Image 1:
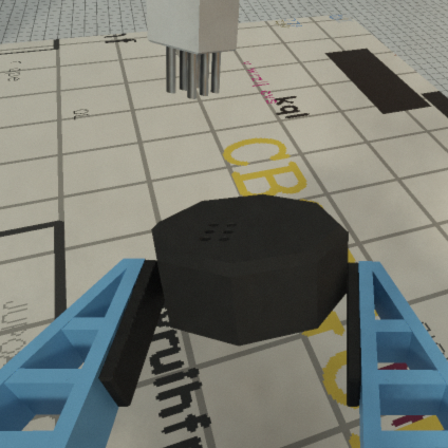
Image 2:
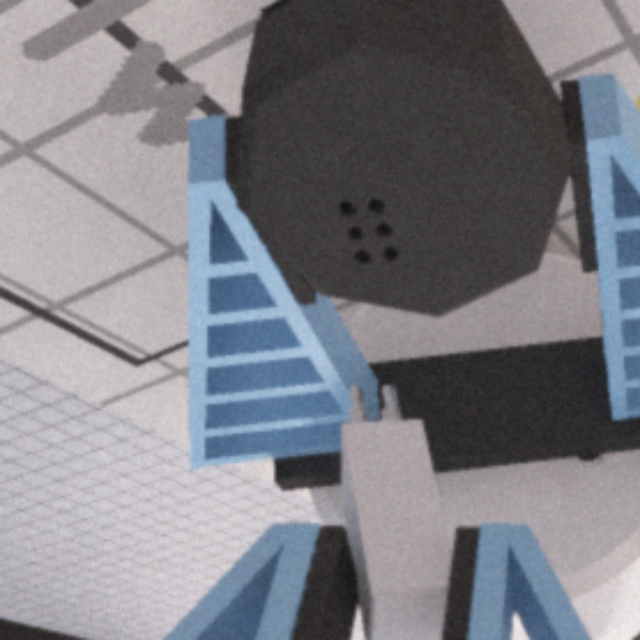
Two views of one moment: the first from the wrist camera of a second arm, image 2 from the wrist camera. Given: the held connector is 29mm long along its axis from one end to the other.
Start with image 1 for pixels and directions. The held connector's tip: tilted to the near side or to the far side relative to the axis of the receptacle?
far side
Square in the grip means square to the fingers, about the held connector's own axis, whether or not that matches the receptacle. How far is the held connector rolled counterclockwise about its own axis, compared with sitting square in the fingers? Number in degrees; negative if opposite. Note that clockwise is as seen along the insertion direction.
-11
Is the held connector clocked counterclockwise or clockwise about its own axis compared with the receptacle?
clockwise
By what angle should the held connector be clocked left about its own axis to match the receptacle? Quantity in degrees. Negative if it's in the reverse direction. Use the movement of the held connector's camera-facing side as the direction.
-16
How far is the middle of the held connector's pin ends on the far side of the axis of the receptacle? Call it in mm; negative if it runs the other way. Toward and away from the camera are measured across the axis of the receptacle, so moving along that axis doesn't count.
-4.8
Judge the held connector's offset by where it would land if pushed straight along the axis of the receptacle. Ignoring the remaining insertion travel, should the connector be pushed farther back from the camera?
Yes.
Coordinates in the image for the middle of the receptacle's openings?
[218, 231]
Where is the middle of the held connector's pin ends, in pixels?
[193, 92]
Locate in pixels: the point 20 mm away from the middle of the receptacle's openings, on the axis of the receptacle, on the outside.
[205, 125]
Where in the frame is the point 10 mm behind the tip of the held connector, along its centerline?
[195, 22]
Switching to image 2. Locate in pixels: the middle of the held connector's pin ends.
[371, 412]
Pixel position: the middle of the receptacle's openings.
[369, 232]
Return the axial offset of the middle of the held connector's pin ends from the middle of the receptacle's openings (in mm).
26.0
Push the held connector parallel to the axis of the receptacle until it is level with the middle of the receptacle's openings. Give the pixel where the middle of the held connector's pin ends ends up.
[380, 265]
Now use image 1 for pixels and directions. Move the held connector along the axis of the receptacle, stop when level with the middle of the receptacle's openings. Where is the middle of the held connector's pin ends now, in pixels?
[213, 241]
